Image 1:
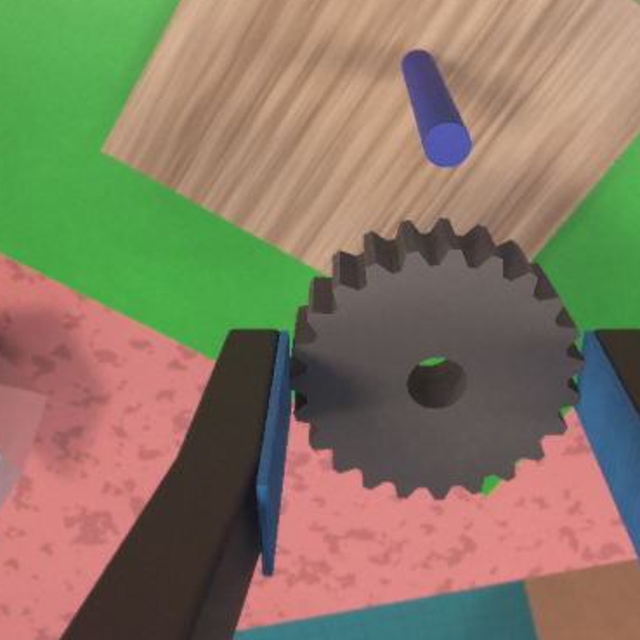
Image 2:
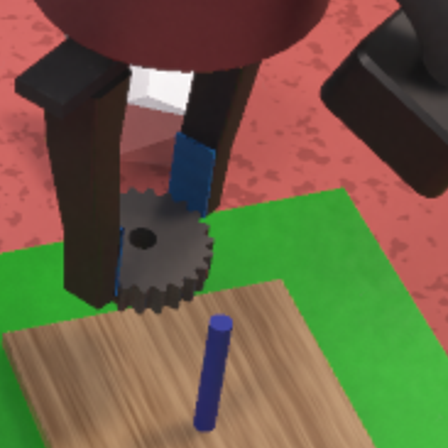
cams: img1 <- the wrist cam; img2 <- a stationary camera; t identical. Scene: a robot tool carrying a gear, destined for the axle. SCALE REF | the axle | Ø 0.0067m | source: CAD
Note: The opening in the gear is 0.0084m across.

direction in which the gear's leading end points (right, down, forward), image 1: [-0.02, -0.33, 0.94]
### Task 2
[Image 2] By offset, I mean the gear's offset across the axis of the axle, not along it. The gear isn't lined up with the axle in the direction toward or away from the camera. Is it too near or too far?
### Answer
Too far
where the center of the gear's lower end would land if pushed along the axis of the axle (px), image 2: (137, 266)
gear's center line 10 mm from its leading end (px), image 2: (142, 239)
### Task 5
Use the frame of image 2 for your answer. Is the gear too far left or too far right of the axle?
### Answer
left
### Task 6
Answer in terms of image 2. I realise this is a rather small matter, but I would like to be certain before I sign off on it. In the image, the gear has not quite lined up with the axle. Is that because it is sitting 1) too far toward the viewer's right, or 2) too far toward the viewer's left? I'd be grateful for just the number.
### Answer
2
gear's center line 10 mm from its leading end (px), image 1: (436, 382)
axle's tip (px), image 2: (221, 322)
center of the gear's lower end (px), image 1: (427, 342)
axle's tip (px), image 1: (447, 145)
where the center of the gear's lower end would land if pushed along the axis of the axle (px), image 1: (426, 332)
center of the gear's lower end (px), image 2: (138, 261)
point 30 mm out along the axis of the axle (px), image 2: (233, 250)
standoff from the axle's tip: 2.4 mm
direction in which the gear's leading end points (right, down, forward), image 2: [0.04, 0.67, 0.74]
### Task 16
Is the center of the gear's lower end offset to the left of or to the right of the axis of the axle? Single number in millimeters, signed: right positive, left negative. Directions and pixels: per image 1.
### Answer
-9.4
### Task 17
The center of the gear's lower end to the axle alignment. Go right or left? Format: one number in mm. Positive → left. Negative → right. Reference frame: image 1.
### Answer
-9.4
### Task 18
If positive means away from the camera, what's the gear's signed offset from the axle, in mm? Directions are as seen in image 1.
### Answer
+29.8 mm
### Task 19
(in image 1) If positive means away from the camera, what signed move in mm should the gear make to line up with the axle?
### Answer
-29.8 mm
